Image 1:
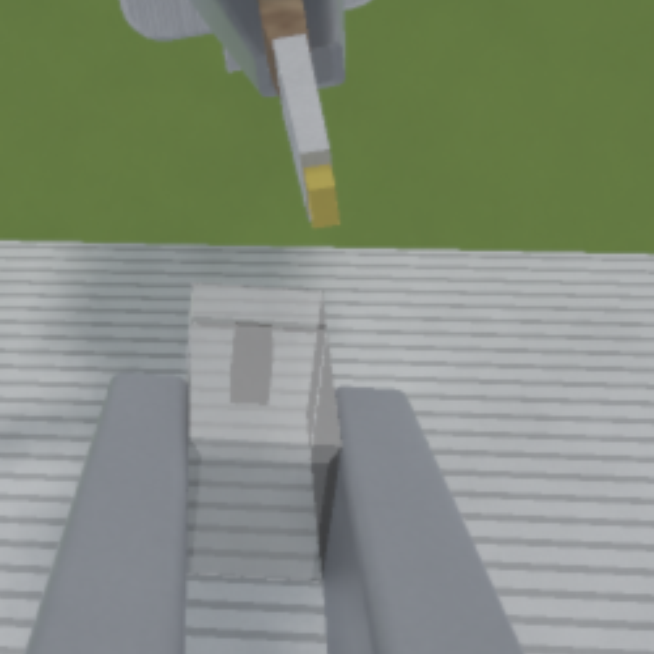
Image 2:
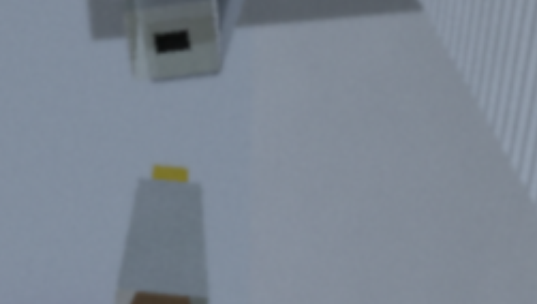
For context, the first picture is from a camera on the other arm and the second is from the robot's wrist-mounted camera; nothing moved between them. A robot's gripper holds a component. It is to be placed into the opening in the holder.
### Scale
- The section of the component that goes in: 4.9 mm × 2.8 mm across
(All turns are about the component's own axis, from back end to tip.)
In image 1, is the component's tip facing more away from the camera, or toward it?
Toward
